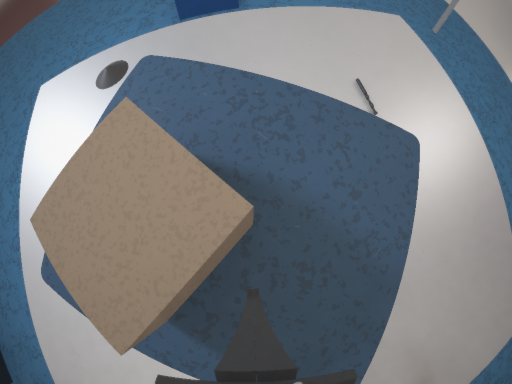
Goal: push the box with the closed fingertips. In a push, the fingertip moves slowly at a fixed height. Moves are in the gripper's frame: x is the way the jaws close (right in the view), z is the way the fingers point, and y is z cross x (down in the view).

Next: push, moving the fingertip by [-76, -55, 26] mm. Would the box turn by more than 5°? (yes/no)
yes

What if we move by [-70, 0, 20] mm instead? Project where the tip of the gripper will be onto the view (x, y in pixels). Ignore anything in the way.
[170, 275]

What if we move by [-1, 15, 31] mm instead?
[251, 284]
